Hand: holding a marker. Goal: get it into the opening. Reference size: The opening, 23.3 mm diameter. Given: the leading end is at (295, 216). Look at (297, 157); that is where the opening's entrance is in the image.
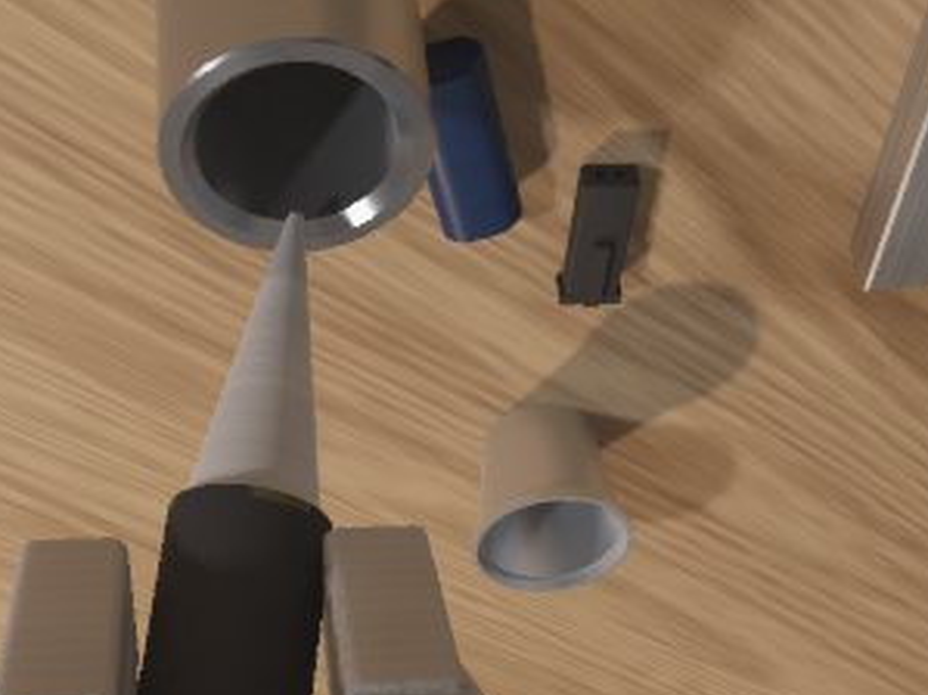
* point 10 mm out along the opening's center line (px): (301, 224)
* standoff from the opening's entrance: 0.3 mm
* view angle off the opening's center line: 44°
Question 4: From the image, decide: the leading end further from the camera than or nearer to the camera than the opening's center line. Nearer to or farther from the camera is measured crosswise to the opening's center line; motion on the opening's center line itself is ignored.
further
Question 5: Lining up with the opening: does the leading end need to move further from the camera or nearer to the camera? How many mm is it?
nearer, 8.9 mm
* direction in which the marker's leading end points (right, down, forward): [0.12, -0.94, 0.31]
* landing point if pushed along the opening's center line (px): (295, 214)
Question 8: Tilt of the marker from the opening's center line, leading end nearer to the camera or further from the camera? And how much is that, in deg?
nearer, 7°
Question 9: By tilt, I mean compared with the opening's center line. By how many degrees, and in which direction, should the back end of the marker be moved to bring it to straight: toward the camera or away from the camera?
7°, toward the camera
